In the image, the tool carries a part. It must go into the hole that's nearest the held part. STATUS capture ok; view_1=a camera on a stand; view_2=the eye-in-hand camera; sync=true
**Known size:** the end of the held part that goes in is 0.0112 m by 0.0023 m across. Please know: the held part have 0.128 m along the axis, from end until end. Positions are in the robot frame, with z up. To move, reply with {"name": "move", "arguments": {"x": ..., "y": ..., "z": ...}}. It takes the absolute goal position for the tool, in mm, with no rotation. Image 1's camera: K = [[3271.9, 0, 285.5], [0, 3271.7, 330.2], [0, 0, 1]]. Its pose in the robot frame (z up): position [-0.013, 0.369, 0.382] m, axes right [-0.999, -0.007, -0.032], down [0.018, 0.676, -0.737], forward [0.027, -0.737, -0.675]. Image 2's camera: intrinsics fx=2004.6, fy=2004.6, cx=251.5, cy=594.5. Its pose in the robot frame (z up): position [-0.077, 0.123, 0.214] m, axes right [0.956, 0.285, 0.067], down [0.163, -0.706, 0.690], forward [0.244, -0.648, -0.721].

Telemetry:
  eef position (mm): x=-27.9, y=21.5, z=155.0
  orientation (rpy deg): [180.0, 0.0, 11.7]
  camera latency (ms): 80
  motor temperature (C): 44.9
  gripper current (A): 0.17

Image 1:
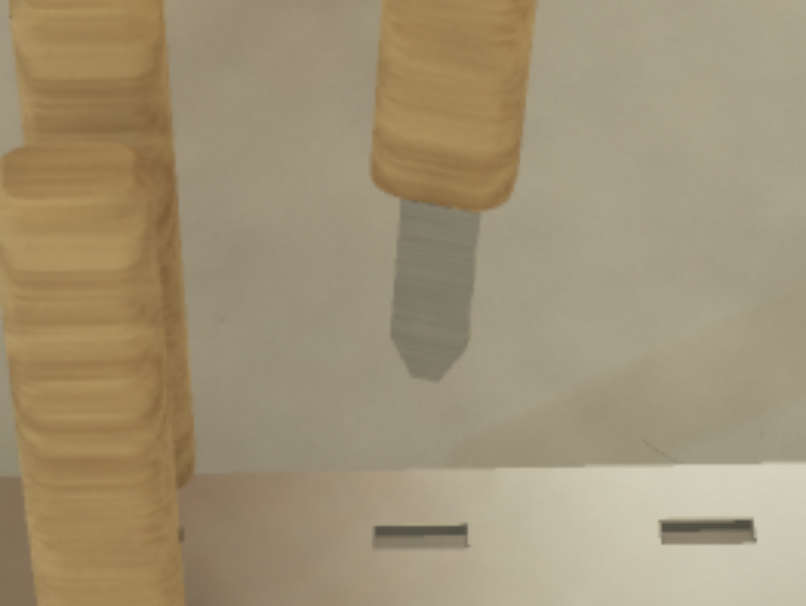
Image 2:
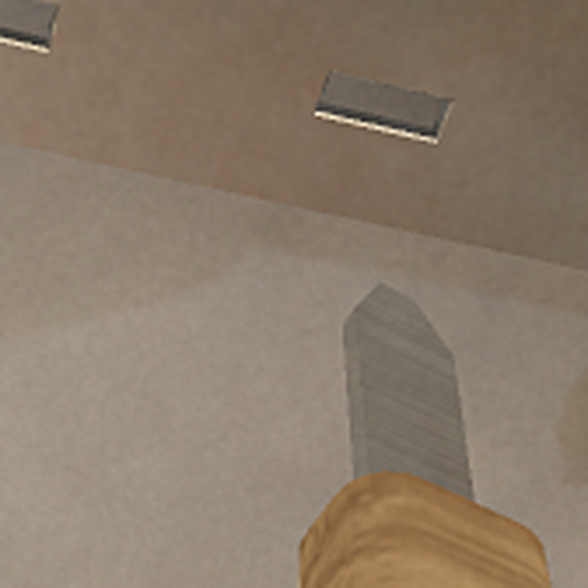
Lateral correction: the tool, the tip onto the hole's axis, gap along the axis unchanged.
{"name": "move", "arguments": {"x": -26.9, "y": 26.0, "z": 155.0}}
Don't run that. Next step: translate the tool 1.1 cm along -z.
{"name": "move", "arguments": {"x": -27.9, "y": 21.5, "z": 144.0}}
